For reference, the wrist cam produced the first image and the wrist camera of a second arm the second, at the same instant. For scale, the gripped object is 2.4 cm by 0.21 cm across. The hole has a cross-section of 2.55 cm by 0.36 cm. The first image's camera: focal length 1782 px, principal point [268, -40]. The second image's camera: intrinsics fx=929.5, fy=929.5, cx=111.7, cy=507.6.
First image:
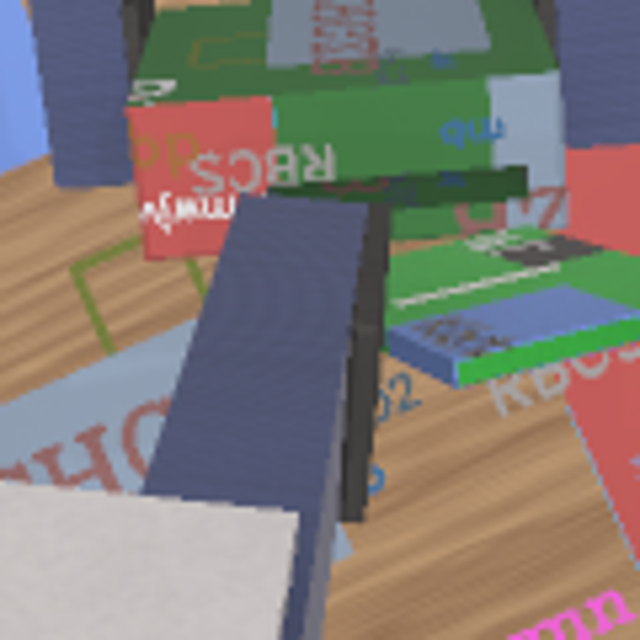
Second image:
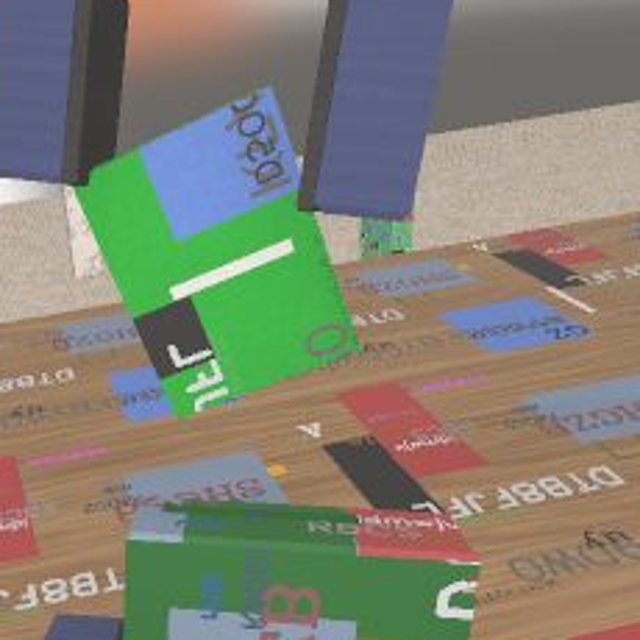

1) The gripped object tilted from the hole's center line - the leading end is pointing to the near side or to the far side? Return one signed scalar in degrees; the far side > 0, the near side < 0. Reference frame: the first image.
11.8

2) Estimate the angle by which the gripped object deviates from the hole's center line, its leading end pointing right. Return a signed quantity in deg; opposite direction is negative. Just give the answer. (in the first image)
-24.4

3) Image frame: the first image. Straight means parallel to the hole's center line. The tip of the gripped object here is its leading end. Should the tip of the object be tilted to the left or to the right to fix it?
The tip should be tilted to the right.

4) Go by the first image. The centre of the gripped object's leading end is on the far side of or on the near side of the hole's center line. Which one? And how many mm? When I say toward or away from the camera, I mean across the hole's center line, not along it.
Near side, 0.4 mm

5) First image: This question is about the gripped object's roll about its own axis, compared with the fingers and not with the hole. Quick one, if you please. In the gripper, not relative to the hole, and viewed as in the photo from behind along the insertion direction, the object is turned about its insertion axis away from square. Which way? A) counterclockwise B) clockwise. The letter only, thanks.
A

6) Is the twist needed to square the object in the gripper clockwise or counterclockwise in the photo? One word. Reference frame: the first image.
clockwise
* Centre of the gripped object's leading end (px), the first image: [409, 262]
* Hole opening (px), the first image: [397, 192]
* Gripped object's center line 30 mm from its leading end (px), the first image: [589, 331]
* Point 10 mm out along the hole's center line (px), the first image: [402, 234]
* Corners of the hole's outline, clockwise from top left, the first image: [266, 185], [527, 164], [530, 199], [269, 220]
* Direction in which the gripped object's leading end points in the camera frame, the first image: [-0.36, -0.01, 0.93]
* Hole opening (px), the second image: [259, 513]
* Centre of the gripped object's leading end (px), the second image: [266, 383]
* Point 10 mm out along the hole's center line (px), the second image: [265, 440]
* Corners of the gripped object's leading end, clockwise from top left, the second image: [178, 413], [359, 345], [361, 351], [177, 420]
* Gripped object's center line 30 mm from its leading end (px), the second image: [174, 151]
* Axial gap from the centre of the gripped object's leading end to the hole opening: 17.4 mm
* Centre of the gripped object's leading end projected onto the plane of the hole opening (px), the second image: [256, 514]
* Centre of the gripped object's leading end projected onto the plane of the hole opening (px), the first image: [401, 188]
